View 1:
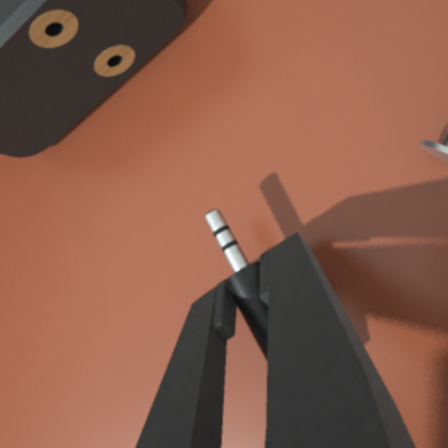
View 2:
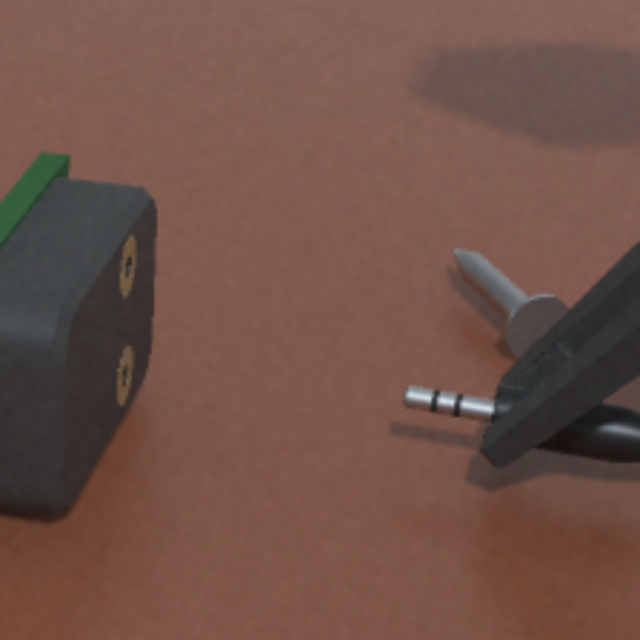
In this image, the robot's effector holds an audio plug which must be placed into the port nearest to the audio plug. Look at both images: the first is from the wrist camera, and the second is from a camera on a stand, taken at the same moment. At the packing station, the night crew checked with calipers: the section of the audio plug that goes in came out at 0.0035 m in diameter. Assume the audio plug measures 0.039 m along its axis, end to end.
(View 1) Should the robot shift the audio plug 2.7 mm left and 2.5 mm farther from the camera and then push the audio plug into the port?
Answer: No. Tilt the audio plug's rear end 2.6 degrees closer to the camera, pivoting on its tip. Then make that move, and slide it straight in.

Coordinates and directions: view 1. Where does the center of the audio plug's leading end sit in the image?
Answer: [211, 212]

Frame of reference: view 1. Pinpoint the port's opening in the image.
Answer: [114, 61]

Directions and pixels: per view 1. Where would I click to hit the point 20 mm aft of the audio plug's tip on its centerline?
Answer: [258, 298]

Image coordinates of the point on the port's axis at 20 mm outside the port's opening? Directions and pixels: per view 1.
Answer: [152, 131]

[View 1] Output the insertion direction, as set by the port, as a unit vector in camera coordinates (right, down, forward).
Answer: [-0.47, -0.85, 0.25]

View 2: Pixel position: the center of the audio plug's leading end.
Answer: [404, 396]

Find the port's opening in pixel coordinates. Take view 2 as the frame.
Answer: [124, 375]

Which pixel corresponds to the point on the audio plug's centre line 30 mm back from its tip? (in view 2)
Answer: [604, 431]

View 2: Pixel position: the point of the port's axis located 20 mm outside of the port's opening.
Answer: [250, 392]

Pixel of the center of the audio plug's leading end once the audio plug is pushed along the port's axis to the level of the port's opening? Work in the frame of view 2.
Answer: [130, 359]

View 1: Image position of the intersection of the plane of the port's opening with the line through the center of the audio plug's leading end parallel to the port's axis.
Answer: [122, 48]

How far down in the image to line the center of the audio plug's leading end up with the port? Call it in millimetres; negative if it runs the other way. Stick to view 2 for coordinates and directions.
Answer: 2.7

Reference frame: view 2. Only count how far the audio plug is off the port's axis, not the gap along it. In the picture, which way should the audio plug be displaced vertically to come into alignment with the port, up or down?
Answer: Down
